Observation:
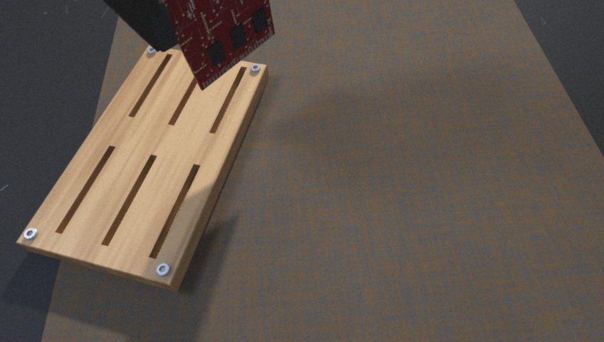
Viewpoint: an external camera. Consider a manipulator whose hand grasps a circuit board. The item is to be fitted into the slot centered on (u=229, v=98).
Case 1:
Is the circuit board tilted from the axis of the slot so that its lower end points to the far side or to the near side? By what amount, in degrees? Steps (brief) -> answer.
If it were straight, the circuit board would be seen about 48° from end-on
It's seen about 41° from end-on
Its top leans 48 - 41 = 7° to the near side, so its lower end points to the far side
Answer: far side, 7 deg

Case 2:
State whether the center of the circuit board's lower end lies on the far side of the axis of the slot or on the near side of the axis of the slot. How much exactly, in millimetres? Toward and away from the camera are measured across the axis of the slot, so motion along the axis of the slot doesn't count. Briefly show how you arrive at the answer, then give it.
Lower end at (238, 61), slot at (229, 98)
Gap along the axis ≈ 28.1 mm
Pushed straight in, it lands at (246, 97)
Its miss has a component of 3.4 px to the near side
Scale that way ≈ 1.28 px/mm
Offset = 3.4 / 1.28 = 2.7 mm
Answer: near side, 2.7 mm

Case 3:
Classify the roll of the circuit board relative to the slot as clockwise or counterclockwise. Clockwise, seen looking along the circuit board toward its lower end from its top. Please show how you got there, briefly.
Across its lower end, its midline runs from (202, 89) to (273, 34)
Matched to the slot, that would run from (223, 99) to (252, 25)
So it's rolled about 31° clockwise
Answer: clockwise

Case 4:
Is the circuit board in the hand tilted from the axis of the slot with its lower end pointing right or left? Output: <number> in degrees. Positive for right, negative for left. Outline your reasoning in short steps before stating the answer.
Lower end at (238, 61)
30 mm back along its center line: (225, 18)
If it were straight, that would be at (228, 11)
The difference has a component of 4.5 px left
At about 2.2 px/mm, that's 4.5 / 2.2 = 2.0 mm
Its top leans asin(2.0 / 30) = 4° that way, so its lower end points right
Answer: 4
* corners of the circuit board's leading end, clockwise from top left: (201, 88), (272, 33), (274, 34), (203, 90)
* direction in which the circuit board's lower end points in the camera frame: [0.07, 0.41, 0.91]
